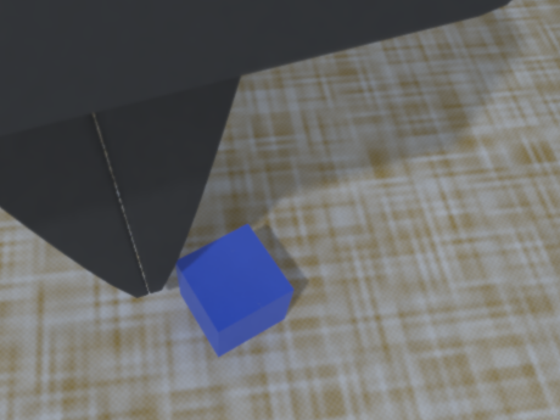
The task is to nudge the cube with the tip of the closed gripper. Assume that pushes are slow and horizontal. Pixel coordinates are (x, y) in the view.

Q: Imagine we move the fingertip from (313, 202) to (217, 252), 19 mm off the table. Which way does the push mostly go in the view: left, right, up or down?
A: left

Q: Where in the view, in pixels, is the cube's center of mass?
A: (232, 291)

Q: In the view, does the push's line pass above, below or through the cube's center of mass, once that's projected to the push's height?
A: Above it

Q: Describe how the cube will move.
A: It slides, and turns counterclockwise by about 40° (seen from above).
